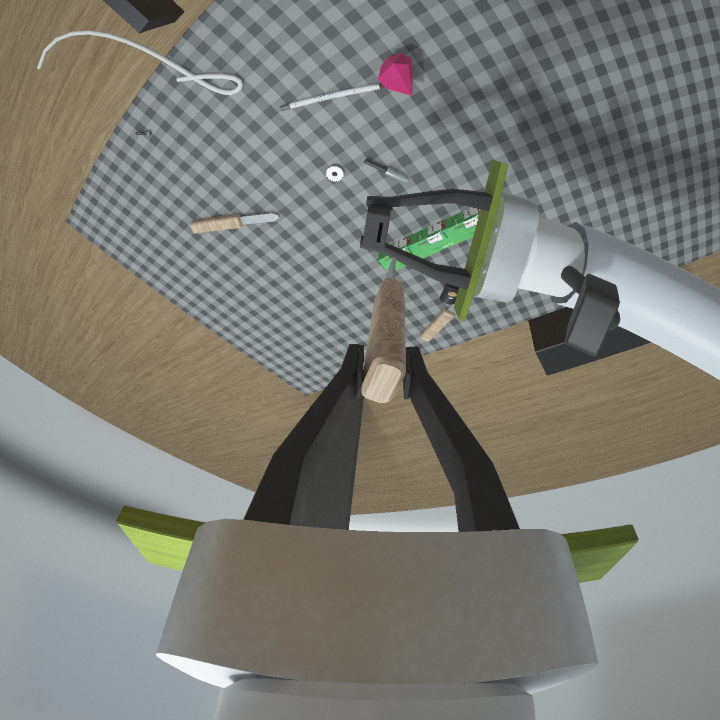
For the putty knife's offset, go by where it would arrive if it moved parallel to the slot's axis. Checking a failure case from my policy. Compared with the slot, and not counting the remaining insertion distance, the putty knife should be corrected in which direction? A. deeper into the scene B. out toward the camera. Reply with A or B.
B
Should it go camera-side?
Yes.
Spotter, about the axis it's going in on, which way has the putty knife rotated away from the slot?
Clockwise
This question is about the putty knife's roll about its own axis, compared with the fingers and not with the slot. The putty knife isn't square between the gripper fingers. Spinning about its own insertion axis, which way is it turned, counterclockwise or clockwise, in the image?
clockwise
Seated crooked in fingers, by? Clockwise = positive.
+18.1°
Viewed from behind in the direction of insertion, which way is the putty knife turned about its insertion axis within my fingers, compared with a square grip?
Clockwise
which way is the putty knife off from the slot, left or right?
right
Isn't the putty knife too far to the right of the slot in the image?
Yes
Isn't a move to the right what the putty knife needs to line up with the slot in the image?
No
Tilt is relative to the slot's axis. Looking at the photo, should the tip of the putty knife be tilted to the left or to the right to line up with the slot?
To the left.
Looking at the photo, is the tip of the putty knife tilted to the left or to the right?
To the right.
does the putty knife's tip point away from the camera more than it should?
yes
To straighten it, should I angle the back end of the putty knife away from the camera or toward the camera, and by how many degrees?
Away from the camera, 2.0 degrees
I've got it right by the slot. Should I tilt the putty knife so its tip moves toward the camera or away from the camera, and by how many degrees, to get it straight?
Tip toward the camera, 2.0°
